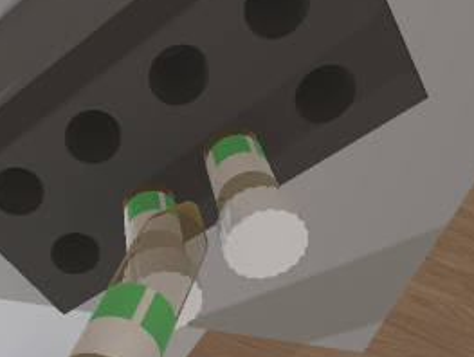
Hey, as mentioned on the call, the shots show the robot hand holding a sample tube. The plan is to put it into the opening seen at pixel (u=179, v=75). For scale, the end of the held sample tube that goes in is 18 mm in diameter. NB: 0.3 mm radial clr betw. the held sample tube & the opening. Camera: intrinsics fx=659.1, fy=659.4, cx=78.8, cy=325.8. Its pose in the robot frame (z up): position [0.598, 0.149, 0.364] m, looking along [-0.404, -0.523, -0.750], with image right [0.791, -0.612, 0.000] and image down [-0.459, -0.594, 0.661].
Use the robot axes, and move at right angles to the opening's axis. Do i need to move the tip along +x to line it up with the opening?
yes

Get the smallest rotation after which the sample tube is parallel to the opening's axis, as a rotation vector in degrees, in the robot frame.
[12, 19, 0]

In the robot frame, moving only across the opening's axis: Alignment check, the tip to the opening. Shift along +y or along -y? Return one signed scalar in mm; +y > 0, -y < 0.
17

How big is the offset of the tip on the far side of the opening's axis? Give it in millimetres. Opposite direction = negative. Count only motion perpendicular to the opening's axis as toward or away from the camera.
21

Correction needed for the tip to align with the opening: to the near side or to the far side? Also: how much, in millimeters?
21 mm to the near side

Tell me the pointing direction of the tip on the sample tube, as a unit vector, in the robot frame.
[0.32, -0.20, -0.93]

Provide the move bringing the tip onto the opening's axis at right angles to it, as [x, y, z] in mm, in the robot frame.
[12.7, 17.5, 0.0]

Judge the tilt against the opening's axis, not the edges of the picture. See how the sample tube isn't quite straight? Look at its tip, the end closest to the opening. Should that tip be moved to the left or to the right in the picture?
Left

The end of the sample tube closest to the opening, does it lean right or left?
It leans right.

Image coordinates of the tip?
[190, 208]

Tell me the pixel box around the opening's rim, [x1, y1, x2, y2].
[148, 44, 209, 105]

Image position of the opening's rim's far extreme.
[186, 103]

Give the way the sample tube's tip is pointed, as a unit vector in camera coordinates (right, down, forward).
[0.37, -0.64, 0.67]

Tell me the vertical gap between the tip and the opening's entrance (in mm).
40

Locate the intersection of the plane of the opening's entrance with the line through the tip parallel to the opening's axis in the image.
[174, 142]

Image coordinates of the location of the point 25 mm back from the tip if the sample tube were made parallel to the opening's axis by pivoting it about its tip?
[202, 261]
